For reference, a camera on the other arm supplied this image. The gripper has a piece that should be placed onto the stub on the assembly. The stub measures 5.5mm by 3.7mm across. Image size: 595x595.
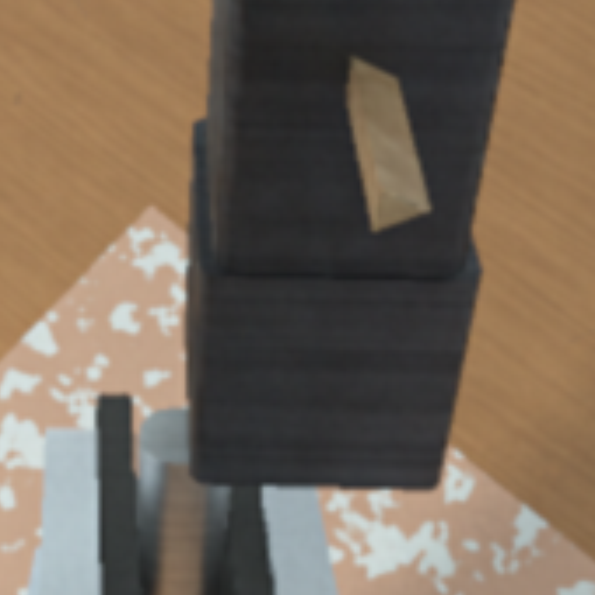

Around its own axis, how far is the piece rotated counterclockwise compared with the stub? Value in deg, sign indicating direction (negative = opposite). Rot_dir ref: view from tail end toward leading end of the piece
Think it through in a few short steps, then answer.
Across its leading end, its midline runs from (186,398) to (423,404)
Matched to the stub, that would run from (186,403) to (422,400)
So it's rolled about 2° clockwise
Answer: -2
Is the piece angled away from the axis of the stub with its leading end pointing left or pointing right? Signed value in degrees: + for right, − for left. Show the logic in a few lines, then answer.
Leading end at (304,401)
20 mm back along its center line: (334,133)
If it were straight, that would be at (340,130)
The difference has a component of 5.5 px left
At about 20.59 px/mm, that's 5.5 / 20.59 = 0.3 mm
Its tail end leans asin(0.3 / 20) = 1° that way, so its leading end points right
Answer: 1
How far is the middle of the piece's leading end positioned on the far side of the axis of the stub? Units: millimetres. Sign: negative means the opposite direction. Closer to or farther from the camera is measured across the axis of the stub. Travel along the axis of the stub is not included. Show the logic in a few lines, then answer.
Leading end at (304,401), stub at (187,435)
Gap along the axis ≈ 2.2 mm
Pushed straight on, it lands at (301,427)
Its miss has a component of 25.1 px away from the camera
Scale that way ≈ 14.27 px/mm
Offset = 25.1 / 14.27 = 1.8 mm
Answer: 1.8
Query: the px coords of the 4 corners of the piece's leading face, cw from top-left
(183,320), (406,325), (443,495), (189,488)
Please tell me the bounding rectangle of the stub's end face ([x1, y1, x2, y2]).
[139, 408, 235, 463]
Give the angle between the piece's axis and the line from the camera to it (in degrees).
40 degrees
